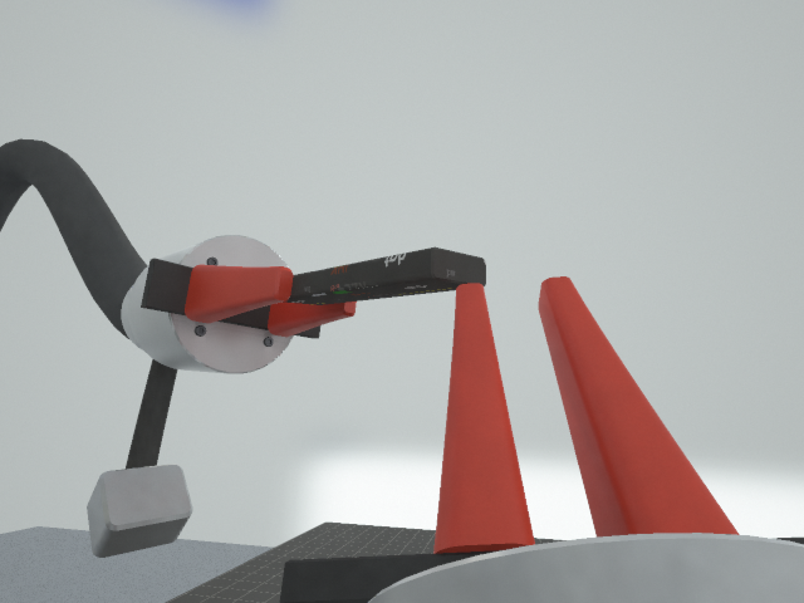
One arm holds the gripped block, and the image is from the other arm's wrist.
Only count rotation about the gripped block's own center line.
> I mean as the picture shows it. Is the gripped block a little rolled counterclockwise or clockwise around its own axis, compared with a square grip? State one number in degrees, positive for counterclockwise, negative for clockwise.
7
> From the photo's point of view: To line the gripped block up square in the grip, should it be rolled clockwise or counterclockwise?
clockwise
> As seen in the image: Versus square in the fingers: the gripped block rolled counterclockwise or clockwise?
counterclockwise
